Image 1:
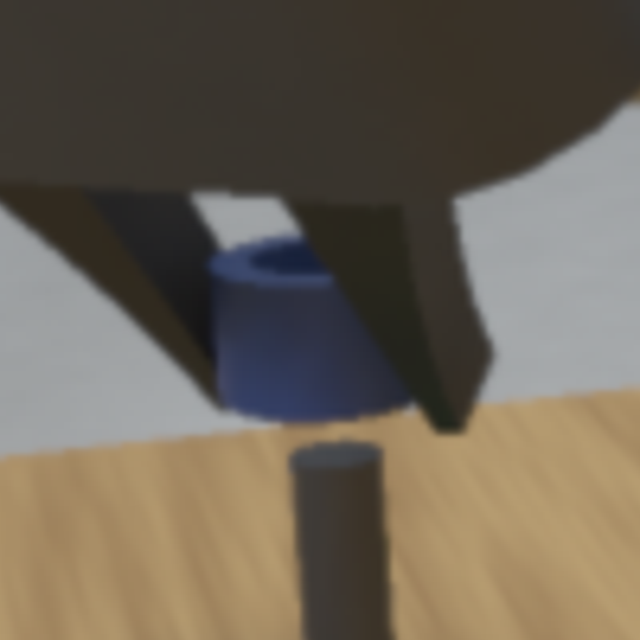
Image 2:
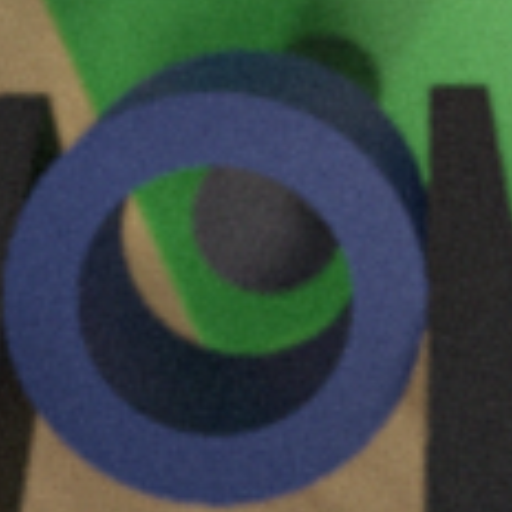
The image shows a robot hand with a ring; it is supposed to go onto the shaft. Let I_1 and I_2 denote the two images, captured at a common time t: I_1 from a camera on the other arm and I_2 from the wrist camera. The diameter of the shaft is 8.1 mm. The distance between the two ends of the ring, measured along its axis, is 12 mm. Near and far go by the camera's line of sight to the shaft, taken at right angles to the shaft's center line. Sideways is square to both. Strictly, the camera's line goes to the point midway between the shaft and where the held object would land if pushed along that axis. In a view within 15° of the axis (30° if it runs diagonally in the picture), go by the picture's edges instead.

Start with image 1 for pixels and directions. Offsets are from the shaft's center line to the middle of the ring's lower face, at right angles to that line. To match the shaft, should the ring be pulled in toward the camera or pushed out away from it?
Pulled in
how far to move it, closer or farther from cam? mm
closer, 0.8 mm
